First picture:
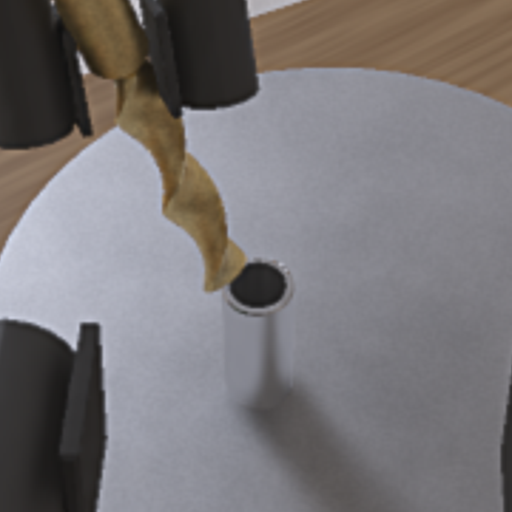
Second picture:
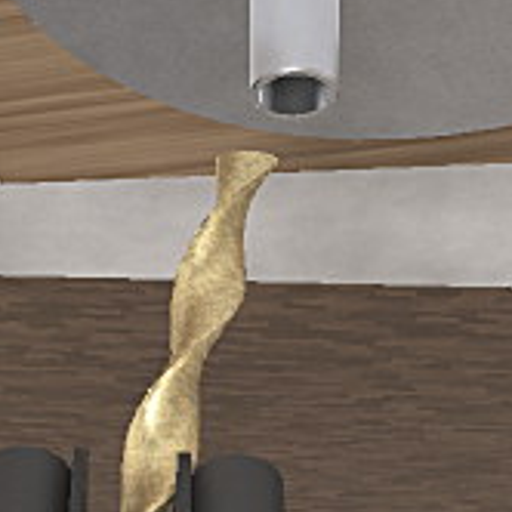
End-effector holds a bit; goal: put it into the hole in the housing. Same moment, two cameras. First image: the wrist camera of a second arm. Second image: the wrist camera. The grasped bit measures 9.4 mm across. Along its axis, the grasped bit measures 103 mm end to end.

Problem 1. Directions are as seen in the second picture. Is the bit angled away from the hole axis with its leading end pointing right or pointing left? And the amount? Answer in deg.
Right, 14°
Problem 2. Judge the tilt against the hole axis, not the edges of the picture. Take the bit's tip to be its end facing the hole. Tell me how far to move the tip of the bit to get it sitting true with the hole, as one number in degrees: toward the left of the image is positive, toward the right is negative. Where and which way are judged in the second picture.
14°
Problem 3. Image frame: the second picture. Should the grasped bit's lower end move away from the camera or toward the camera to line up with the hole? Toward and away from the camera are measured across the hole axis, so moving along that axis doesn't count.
Toward
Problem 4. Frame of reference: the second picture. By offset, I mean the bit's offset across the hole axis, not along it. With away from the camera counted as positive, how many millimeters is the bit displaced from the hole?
1.6 mm
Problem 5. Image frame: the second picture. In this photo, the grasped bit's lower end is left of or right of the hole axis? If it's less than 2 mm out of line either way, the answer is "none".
Left
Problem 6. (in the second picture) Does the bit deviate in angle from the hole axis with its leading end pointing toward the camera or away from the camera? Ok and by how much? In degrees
Away, 2°
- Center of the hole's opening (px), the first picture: [257, 285]
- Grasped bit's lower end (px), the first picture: [224, 272]
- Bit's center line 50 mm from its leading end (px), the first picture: [133, 86]
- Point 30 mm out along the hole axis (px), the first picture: [256, 172]
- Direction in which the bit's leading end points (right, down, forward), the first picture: [0.21, 0.51, 0.83]
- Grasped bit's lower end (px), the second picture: [247, 159]
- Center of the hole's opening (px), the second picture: [294, 95]
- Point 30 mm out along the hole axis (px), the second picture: [294, 296]
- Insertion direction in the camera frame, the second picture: [0.03, -0.95, 0.30]
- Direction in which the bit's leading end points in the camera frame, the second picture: [0.27, -0.91, 0.31]
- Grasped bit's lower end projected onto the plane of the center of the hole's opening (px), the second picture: [247, 103]
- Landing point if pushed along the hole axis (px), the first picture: [225, 304]
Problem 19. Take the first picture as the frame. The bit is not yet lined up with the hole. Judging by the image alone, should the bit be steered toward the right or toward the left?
Toward the right
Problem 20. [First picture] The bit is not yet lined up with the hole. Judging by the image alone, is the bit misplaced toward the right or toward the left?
Toward the left
